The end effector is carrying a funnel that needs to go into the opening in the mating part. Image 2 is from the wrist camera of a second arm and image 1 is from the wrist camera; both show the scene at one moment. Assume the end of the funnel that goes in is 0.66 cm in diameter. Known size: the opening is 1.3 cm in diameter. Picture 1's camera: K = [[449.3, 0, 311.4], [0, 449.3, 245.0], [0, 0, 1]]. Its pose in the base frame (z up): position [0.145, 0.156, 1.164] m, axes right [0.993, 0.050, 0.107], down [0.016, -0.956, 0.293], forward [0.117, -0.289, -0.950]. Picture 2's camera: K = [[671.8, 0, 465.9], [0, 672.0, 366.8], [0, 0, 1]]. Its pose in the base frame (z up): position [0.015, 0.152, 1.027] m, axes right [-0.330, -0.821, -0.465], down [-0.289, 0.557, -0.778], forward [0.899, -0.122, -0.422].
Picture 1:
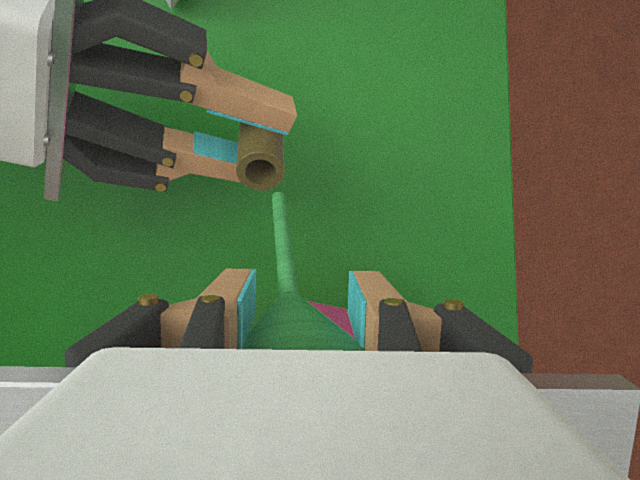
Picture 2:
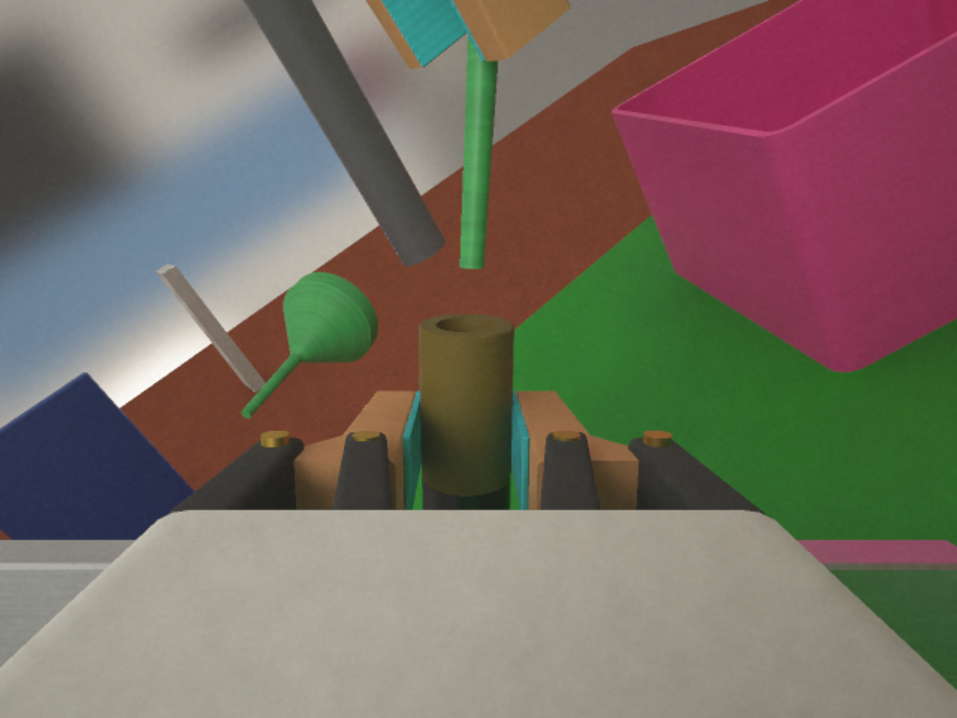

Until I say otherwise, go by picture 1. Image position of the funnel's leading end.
(278, 196)

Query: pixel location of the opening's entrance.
(260, 172)

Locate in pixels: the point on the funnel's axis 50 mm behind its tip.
(289, 300)

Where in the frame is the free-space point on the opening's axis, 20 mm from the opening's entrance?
(260, 203)

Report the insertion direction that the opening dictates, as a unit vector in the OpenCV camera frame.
[-0.07, -0.73, 0.68]

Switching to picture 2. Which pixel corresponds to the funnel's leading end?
(471, 267)

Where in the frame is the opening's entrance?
(466, 324)

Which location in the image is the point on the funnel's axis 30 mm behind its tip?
(479, 122)

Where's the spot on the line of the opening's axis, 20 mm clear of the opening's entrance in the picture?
(466, 228)

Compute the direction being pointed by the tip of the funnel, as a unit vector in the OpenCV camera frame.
[-0.05, 0.97, 0.23]

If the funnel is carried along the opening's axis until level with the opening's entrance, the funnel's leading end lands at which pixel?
(471, 315)

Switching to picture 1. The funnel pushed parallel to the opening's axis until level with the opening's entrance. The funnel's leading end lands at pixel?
(277, 180)

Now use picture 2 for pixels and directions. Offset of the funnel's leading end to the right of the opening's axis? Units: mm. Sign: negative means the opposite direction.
+1

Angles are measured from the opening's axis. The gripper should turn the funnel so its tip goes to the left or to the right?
So the tip goes to the right.

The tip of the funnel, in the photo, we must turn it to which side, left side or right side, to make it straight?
right

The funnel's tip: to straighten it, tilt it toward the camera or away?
Away, by 5°.

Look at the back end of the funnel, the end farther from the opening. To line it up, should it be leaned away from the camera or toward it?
Toward it

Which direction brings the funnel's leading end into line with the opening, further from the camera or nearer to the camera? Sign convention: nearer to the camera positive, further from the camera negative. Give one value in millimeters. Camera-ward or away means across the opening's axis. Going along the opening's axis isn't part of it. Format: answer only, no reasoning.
+8

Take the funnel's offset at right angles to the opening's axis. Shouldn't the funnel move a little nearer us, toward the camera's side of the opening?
Yes

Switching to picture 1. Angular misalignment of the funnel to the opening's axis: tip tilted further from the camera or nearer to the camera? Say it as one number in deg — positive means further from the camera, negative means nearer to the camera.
-4

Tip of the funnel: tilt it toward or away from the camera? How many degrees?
Away, 4°
